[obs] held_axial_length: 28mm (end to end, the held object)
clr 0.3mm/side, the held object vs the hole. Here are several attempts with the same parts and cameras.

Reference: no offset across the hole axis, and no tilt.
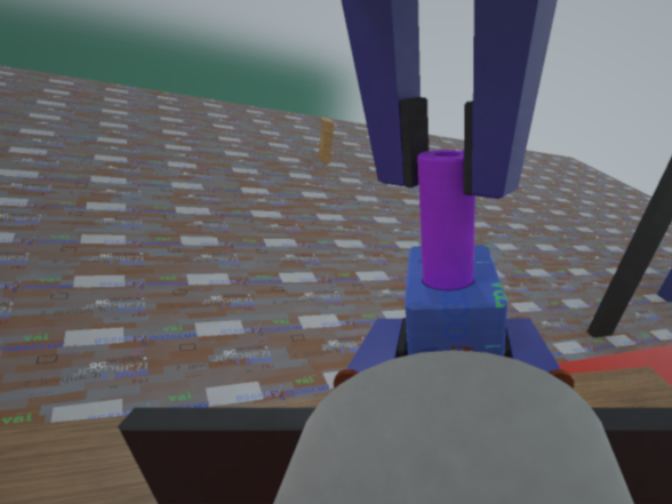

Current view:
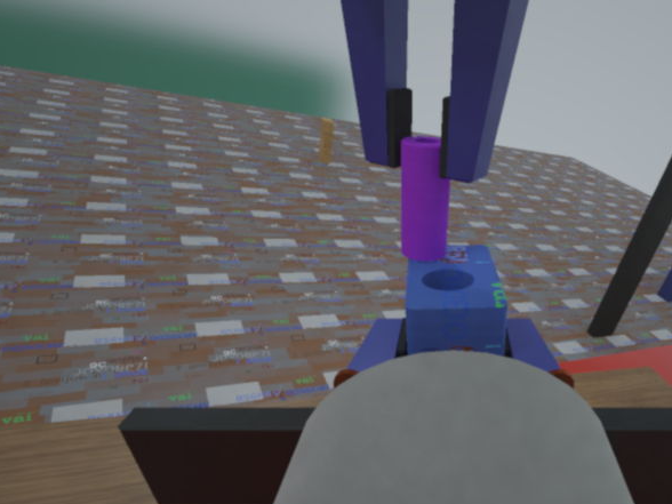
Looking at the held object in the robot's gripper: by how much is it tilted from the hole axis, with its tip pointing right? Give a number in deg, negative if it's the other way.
-4

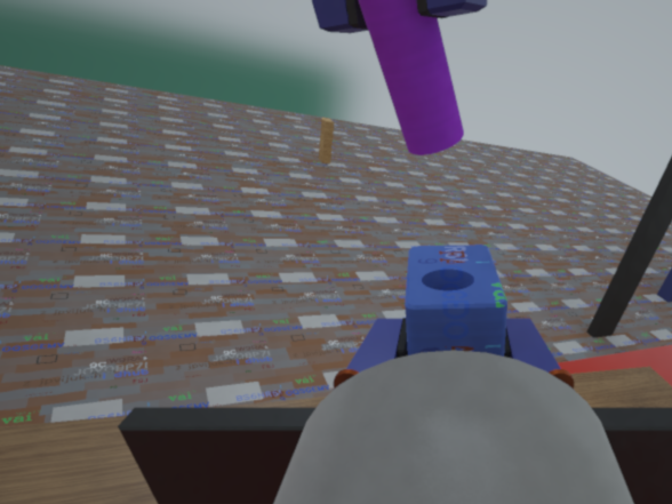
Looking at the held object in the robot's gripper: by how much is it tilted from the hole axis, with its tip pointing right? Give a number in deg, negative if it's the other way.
15

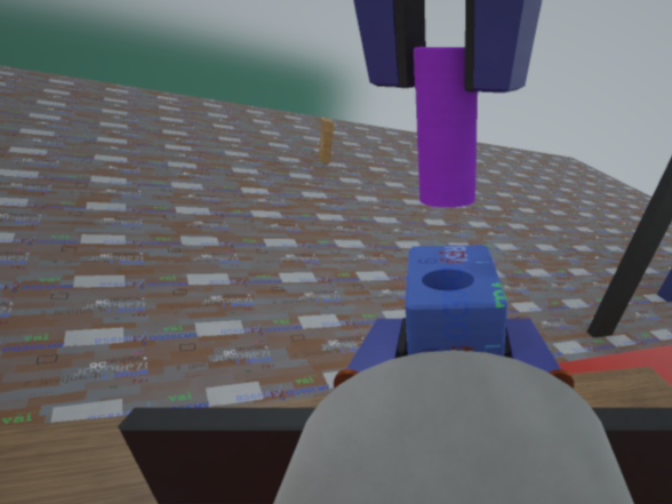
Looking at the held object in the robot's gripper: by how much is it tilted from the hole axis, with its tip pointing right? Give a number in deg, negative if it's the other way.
0

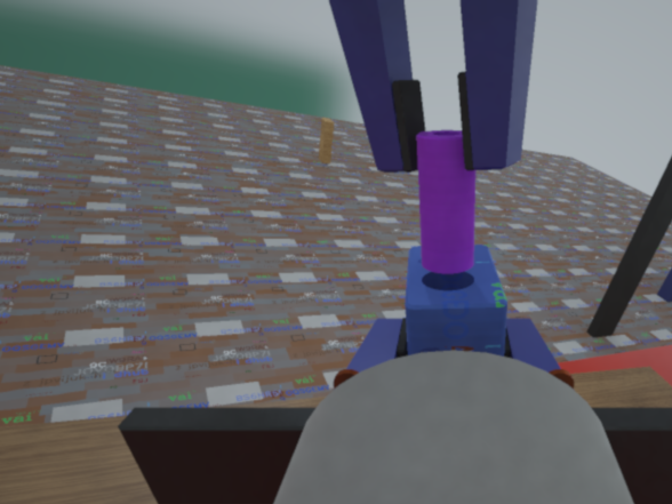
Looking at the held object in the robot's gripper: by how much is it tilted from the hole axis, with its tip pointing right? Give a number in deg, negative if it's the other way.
0

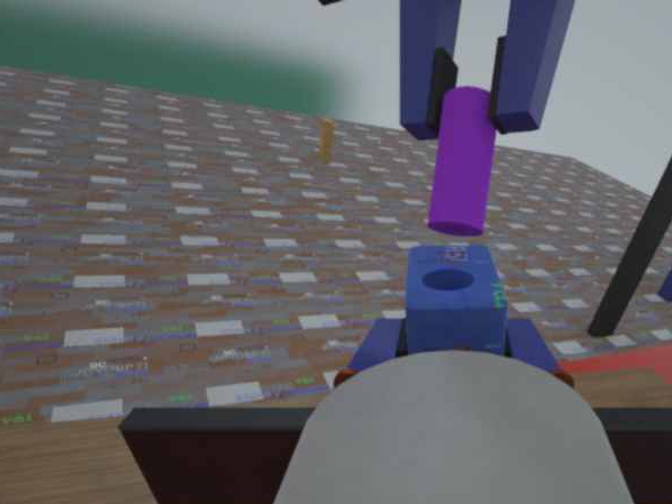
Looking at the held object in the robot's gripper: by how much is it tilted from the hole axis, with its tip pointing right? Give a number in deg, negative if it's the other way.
-8

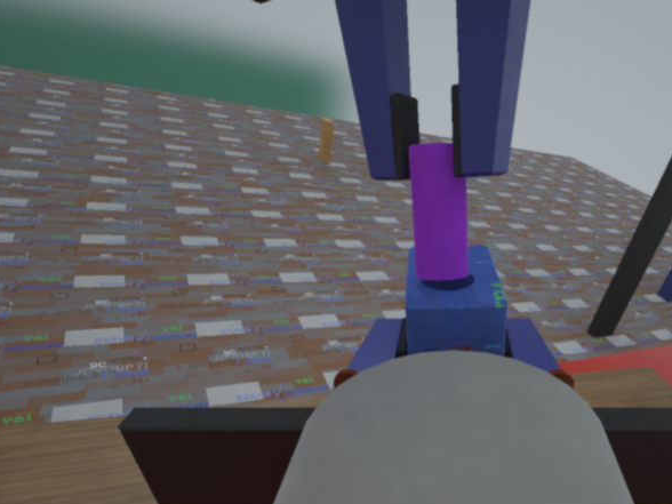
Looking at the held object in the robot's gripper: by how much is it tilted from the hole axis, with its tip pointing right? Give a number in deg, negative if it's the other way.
2

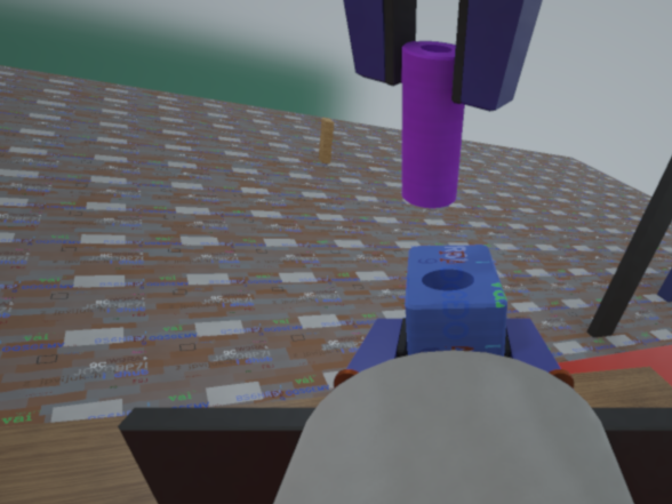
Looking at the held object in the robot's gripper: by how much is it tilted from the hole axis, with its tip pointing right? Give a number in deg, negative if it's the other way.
-4
